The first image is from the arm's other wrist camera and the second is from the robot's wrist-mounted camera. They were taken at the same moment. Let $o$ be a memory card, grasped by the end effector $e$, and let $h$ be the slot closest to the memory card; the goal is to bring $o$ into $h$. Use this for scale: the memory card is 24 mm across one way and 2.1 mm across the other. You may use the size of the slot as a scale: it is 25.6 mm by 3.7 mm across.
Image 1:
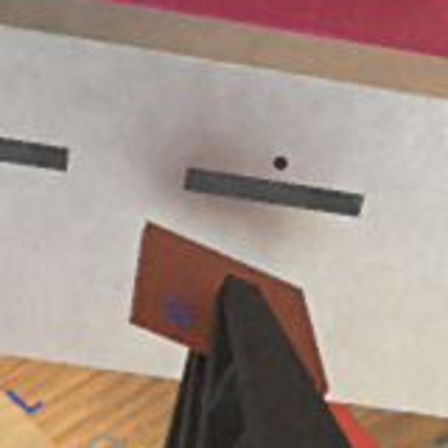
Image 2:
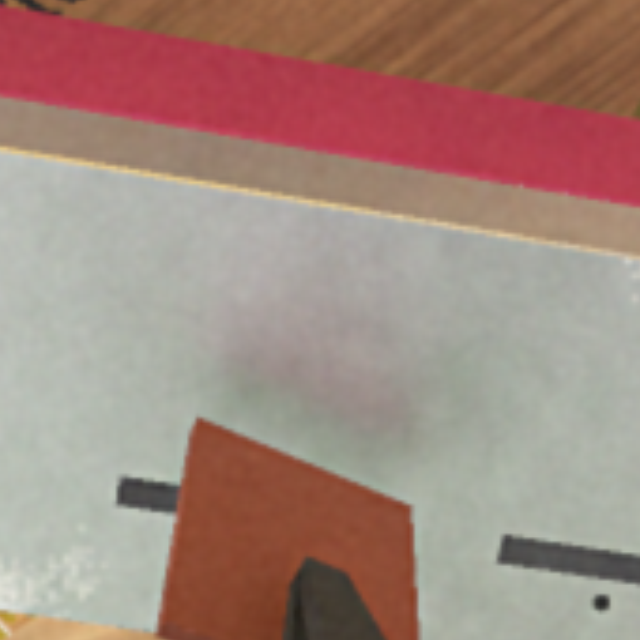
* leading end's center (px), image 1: (222, 260)
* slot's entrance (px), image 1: (274, 192)
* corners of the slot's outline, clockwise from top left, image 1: (187, 166), (365, 194), (359, 217), (183, 190)
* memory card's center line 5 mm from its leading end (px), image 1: (223, 273)
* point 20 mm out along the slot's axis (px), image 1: (280, 258)
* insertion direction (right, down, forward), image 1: [0.00, -0.48, 0.87]
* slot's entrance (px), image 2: (235, 508)
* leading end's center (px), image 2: (302, 468)
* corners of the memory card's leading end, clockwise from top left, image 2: (197, 415), (412, 504), (402, 519), (189, 431)
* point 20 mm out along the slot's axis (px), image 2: (226, 602)
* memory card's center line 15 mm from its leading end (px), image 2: (298, 557)
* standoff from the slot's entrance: 0.0062 m
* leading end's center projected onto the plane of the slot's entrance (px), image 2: (302, 443)
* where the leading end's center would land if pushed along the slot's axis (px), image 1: (222, 240)
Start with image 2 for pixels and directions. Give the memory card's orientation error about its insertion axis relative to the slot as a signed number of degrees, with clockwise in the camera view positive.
16°
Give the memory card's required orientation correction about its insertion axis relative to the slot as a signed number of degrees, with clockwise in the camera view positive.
-16°
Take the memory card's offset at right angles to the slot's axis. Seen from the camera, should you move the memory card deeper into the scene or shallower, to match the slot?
Deeper
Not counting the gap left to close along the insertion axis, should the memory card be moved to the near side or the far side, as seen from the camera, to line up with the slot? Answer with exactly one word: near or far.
far
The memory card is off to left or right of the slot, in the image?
Right
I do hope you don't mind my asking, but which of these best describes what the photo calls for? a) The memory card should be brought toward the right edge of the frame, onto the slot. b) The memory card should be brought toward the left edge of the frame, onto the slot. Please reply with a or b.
b
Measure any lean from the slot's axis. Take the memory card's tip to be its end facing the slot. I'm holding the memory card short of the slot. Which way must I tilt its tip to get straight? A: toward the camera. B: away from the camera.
B
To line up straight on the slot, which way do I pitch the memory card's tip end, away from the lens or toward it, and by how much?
Away from the lens, 8°
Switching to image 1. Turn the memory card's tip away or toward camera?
toward
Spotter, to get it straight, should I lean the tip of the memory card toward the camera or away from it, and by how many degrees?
Toward the camera, 8°
